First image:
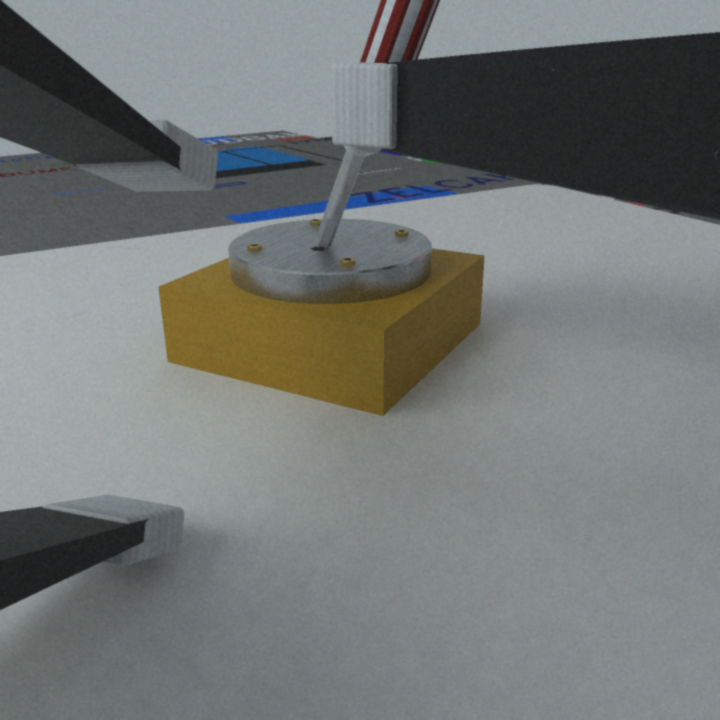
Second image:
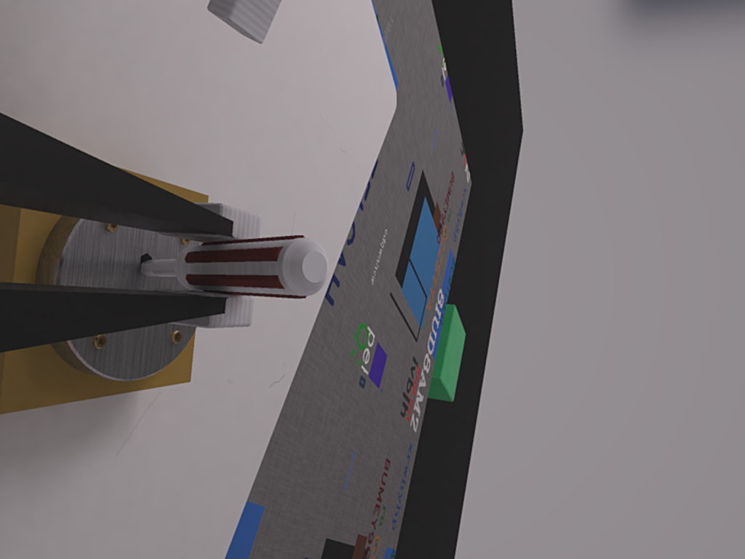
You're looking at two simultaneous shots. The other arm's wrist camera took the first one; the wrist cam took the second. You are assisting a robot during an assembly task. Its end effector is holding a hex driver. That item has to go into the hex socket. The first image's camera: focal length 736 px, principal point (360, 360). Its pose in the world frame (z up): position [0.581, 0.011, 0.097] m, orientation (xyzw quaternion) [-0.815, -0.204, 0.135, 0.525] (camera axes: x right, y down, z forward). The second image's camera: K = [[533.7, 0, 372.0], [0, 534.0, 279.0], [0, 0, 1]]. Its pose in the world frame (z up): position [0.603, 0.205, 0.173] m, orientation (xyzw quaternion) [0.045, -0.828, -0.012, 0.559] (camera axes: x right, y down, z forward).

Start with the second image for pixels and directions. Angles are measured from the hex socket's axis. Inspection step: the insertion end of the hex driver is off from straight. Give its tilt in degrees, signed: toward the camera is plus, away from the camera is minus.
-23°

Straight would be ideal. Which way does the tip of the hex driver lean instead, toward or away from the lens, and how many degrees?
Away from the lens, 23°

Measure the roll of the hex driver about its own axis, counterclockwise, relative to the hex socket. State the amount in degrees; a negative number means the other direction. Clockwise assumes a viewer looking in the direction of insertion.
0

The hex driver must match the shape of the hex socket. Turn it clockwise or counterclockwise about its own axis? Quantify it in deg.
0 deg

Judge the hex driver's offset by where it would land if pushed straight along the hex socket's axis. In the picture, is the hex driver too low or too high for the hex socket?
It's too low in the picture.

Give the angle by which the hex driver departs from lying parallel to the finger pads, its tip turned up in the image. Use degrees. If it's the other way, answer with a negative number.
-2

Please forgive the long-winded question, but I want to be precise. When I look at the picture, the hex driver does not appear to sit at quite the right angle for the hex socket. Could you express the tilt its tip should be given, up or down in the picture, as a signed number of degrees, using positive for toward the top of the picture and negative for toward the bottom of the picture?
+2°

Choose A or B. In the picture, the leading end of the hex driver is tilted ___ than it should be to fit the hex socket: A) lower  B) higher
A

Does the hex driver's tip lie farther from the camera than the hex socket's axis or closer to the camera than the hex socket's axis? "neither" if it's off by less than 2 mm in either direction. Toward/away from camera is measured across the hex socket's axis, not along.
neither

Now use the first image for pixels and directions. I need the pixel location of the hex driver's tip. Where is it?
(322, 243)

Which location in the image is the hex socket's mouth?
(319, 248)

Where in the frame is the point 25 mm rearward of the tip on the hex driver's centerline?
(348, 171)

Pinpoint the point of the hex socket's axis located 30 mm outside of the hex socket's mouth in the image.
(316, 148)

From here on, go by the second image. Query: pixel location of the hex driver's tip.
(147, 268)

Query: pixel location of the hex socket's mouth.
(146, 261)

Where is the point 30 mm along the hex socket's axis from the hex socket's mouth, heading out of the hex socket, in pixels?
(218, 266)

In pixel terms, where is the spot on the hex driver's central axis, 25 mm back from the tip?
(180, 267)

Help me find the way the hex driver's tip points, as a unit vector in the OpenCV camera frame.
[-0.70, -0.01, 0.71]

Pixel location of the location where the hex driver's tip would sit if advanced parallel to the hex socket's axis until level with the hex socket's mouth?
(145, 267)

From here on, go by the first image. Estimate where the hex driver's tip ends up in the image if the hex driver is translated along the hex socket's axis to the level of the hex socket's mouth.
(322, 246)

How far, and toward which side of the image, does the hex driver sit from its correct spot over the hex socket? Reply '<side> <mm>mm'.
right 1.1mm
